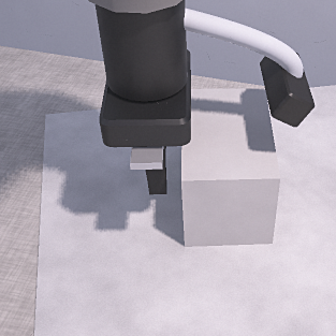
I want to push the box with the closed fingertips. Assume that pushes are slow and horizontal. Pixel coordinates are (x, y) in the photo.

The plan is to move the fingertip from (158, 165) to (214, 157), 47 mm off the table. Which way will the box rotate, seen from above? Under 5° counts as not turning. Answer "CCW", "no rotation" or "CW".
no rotation
